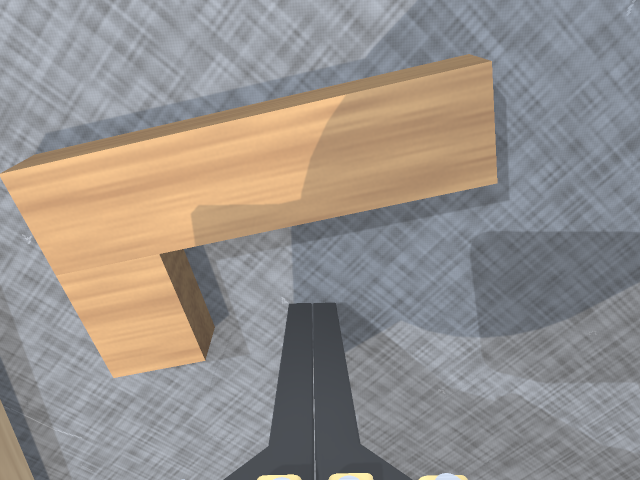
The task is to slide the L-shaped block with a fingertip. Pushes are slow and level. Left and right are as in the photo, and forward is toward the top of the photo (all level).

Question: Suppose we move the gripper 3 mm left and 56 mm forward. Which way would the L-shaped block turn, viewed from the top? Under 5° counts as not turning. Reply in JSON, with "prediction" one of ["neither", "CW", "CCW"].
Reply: {"prediction": "CCW"}

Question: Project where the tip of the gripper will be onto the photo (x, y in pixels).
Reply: (296, 129)

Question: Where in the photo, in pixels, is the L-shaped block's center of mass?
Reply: (225, 204)

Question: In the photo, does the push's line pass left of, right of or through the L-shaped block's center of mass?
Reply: Right of it

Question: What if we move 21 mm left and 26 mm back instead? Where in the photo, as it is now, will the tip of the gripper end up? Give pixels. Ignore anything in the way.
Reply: (242, 411)

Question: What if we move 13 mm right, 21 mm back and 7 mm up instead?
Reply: (360, 416)
